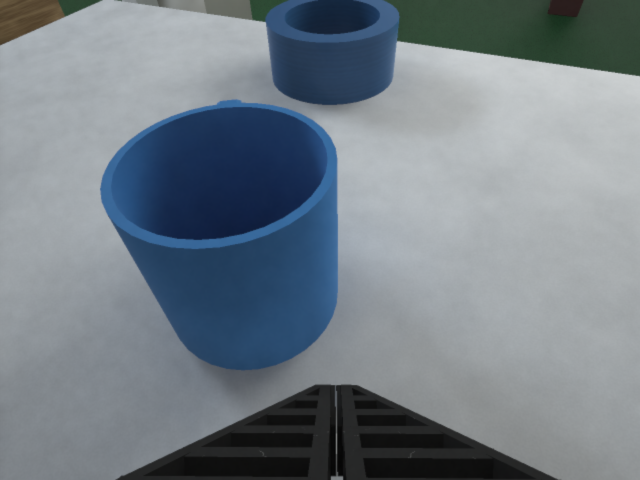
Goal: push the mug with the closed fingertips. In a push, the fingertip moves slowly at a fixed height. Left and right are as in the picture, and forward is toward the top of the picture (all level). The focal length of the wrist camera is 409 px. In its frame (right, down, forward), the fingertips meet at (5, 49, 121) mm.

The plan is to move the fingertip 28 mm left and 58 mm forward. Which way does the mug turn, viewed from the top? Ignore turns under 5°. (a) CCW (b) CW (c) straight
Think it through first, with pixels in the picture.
The push goes from (336, 405) to (262, 257).
In the picture, it goes mostly up.
The center of mass is at (243, 238). Projected to the push's height, it's at (239, 220).
The push's line passes through the center of mass.
Pushing up, through the center of mass, slides it with almost no turn.
Answer: c
